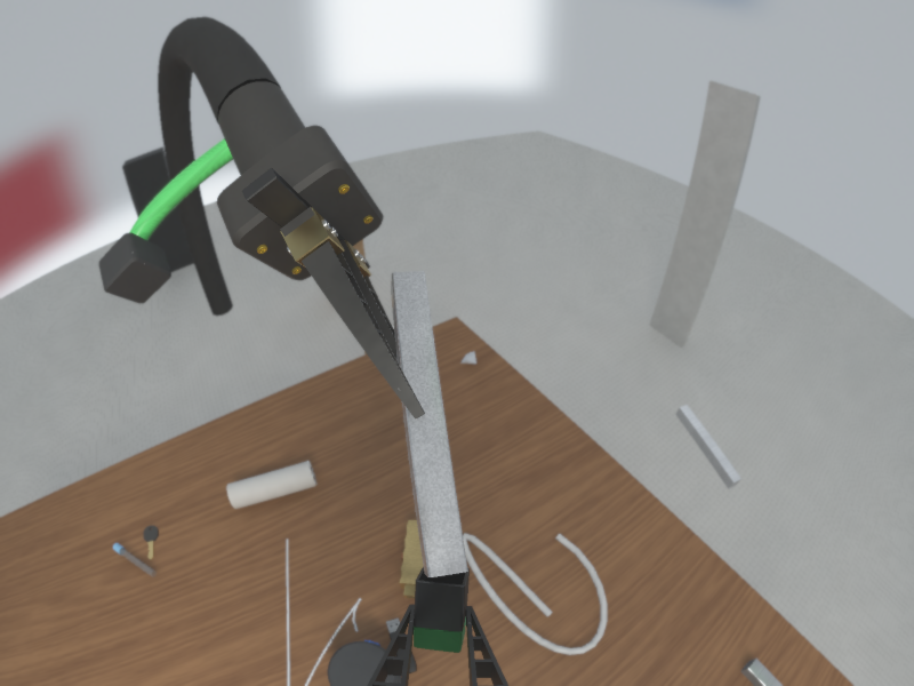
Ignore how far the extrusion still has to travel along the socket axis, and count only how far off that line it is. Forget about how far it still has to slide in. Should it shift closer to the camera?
No
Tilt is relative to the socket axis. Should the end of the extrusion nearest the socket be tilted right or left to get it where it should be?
left
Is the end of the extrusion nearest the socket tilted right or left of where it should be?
right
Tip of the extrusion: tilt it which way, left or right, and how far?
11° to the left
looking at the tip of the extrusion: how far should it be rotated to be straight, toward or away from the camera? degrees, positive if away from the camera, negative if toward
+16°
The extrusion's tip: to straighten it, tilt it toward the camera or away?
Away, by 16°.
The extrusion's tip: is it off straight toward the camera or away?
Toward, by 16°.
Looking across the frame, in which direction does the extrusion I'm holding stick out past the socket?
To the right.
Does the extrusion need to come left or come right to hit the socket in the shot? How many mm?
Left, 0.8 mm
